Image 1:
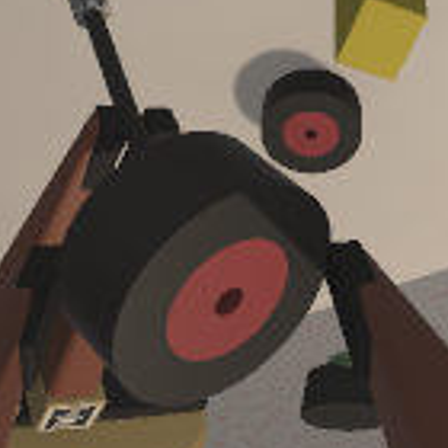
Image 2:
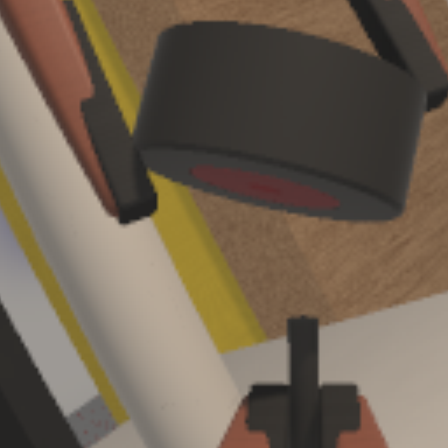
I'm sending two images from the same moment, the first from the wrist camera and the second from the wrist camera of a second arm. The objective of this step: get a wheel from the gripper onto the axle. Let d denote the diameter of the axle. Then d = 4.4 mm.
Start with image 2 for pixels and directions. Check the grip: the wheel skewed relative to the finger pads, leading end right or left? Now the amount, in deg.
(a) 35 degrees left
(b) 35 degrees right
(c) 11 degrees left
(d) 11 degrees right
a
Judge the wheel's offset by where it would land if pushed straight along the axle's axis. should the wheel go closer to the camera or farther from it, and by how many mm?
closer to the camera, 6.2 mm
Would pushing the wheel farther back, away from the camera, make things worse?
Yes
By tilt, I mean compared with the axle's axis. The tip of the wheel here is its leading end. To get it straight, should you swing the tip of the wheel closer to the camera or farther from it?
farther
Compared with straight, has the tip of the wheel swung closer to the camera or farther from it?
closer
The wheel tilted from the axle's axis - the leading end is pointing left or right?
left
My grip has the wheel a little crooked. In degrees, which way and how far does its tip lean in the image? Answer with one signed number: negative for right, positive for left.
13°
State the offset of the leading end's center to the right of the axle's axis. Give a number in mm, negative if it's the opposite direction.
-5.3
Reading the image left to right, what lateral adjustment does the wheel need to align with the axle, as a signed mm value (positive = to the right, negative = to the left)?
+5.3 mm
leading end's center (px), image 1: (164, 239)
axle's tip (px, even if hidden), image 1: (153, 183)
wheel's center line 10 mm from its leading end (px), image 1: (198, 272)
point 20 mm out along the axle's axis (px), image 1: (185, 268)
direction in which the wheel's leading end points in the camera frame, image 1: [-0.58, -0.39, 0.71]
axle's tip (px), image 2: (302, 319)
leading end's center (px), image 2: (264, 188)
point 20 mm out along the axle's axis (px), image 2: (301, 182)
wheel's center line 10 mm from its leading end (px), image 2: (279, 124)
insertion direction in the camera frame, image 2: [0.01, 0.99, 0.10]
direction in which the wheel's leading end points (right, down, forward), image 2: [-0.21, 0.96, -0.19]
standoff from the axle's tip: 18.3 mm
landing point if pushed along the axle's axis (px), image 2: (266, 309)
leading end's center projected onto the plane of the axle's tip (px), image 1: (135, 160)
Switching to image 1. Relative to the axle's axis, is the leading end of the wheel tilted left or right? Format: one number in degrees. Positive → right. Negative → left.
-19
